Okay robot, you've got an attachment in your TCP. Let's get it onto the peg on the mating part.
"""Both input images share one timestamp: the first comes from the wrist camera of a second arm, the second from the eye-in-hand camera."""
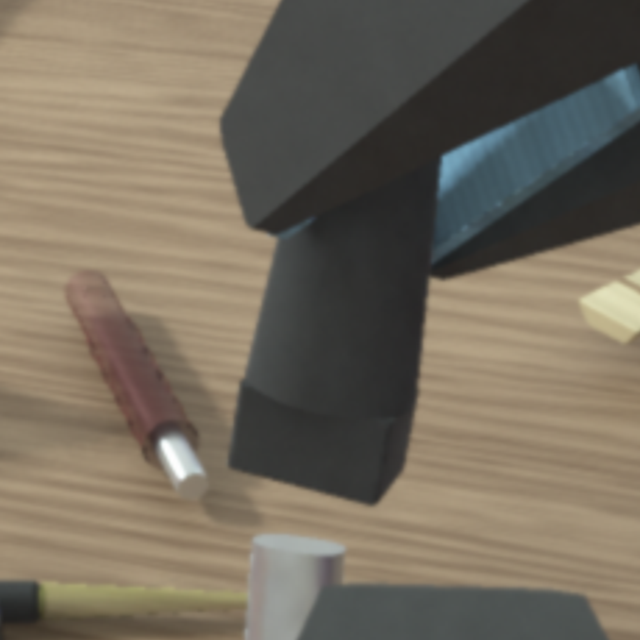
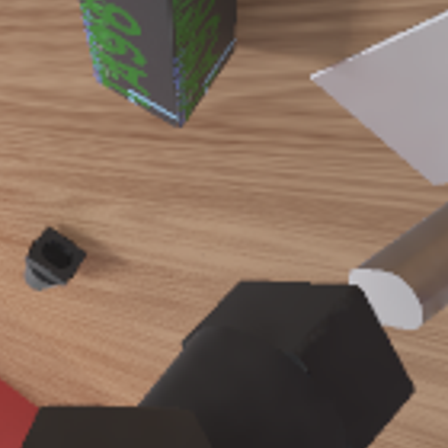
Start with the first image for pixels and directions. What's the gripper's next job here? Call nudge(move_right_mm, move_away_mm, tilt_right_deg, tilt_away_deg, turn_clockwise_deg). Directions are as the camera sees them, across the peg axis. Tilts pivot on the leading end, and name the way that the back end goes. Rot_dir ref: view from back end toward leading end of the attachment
nudge(-1.2, -1.0, -5, 9, 1)
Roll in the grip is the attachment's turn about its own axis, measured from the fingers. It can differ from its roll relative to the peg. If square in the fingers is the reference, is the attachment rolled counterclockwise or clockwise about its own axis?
Counterclockwise
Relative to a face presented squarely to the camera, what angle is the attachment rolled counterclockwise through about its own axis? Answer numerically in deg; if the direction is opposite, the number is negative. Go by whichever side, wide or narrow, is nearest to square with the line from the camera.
-13
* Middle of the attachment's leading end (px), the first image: (316, 468)
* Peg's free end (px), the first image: (299, 544)
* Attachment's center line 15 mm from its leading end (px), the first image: (340, 335)
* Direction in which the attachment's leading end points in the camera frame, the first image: [-0.18, 0.89, 0.42]
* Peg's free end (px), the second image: (384, 298)
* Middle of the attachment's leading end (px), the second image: (326, 333)
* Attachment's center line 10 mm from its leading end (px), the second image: (262, 403)
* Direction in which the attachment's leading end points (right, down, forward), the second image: [0.65, -0.67, 0.35]
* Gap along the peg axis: 8.1 mm
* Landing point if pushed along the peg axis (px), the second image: (387, 288)
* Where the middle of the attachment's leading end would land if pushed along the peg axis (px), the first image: (310, 542)
